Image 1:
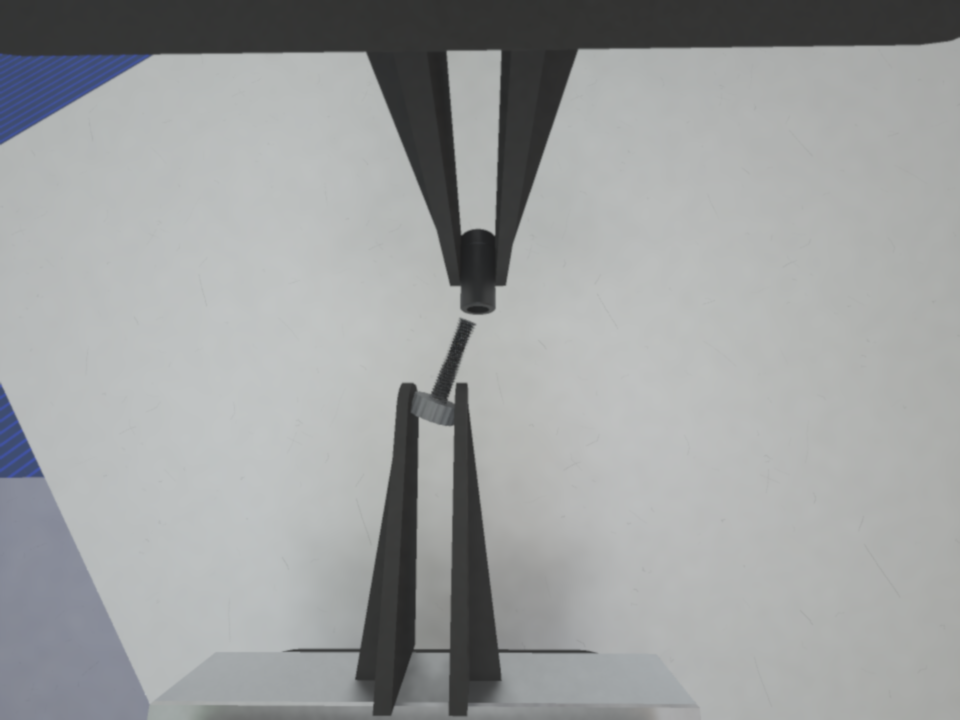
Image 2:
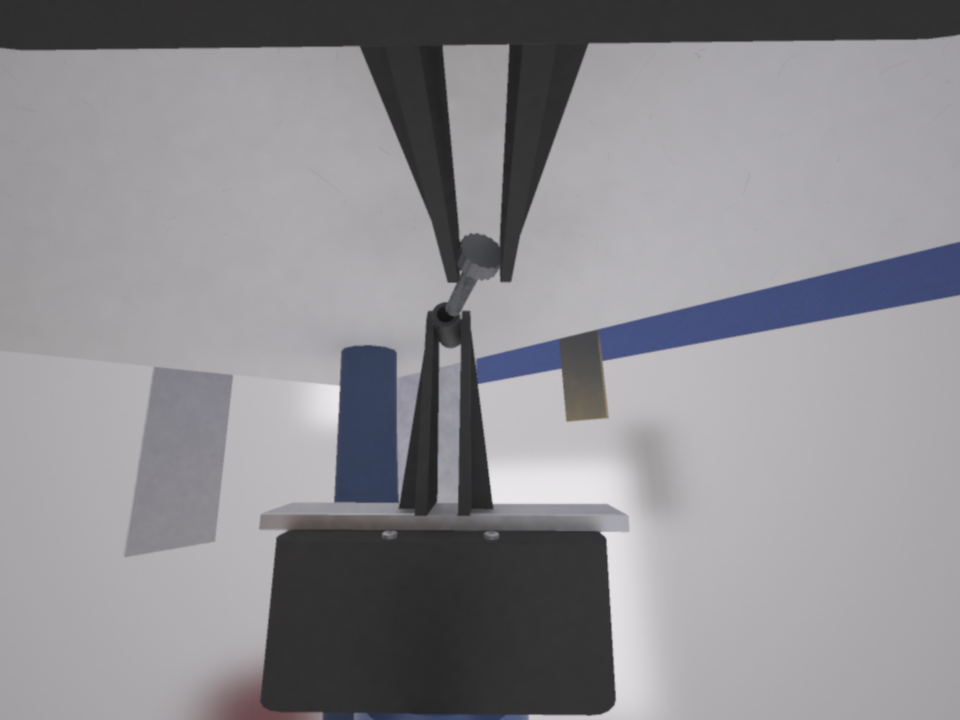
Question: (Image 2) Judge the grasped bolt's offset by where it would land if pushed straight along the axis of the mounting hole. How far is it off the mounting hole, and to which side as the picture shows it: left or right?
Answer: 3 mm to the right

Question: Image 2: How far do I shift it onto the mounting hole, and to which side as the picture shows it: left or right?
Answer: 3 mm to the left

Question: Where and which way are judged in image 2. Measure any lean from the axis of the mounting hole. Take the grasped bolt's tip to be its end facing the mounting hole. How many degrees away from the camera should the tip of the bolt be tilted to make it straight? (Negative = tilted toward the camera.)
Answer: 8°

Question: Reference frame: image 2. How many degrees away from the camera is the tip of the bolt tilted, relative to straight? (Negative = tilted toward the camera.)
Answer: -8°

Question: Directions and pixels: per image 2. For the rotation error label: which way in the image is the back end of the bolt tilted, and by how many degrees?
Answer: Right, 23°

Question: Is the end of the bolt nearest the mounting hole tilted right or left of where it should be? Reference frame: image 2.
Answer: left

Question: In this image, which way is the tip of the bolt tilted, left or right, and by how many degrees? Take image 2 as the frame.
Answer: Left, 23 degrees
